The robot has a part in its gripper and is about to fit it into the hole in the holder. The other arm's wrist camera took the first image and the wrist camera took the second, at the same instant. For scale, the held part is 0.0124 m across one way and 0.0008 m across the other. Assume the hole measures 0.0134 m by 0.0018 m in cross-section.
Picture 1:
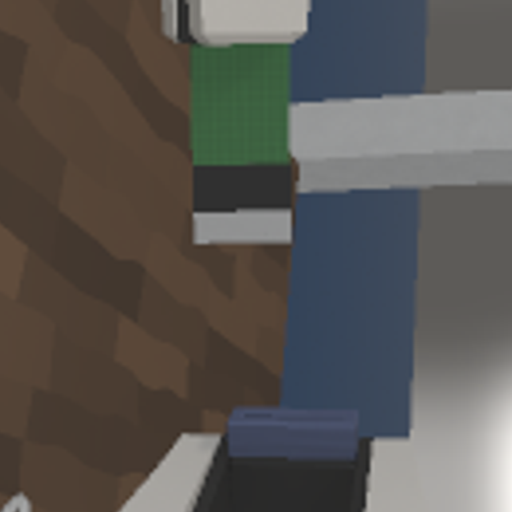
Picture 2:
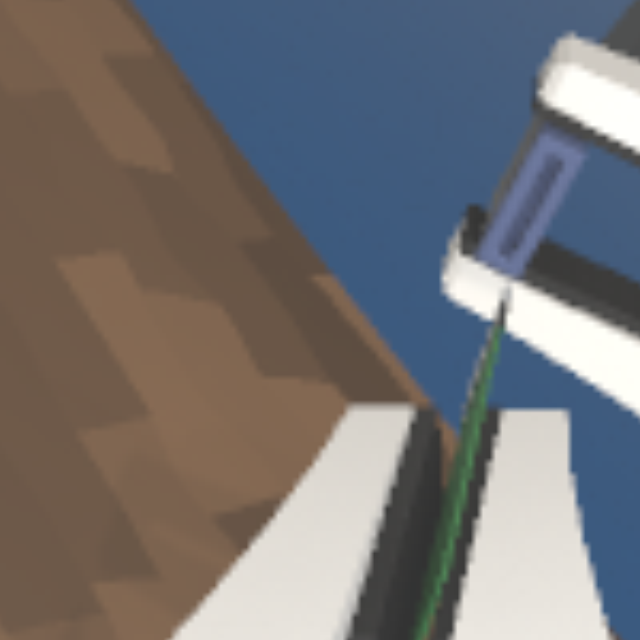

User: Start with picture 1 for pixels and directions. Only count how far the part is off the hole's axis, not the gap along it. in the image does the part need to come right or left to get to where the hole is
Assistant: right
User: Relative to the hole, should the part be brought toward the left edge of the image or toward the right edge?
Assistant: It should be brought toward the right edge.
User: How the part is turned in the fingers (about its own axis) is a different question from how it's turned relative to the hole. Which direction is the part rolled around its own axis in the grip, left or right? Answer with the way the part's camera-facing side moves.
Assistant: left
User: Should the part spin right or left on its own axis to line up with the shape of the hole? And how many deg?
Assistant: left, 9 deg
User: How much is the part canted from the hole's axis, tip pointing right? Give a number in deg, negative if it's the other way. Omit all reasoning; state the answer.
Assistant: 0
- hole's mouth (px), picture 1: (292, 415)
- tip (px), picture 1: (243, 241)
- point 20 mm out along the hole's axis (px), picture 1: (289, 271)
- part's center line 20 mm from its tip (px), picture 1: (240, 85)
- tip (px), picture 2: (491, 337)
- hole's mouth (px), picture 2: (529, 209)
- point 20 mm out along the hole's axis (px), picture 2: (515, 274)
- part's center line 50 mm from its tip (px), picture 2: (427, 609)
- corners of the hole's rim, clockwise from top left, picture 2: (548, 156), (562, 163), (510, 260), (496, 253)
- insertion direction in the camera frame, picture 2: [0.02, -0.27, 0.96]
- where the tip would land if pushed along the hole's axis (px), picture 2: (510, 253)
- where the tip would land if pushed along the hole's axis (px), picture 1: (249, 415)
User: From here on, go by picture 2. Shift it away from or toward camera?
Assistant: Toward
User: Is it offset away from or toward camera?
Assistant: Away
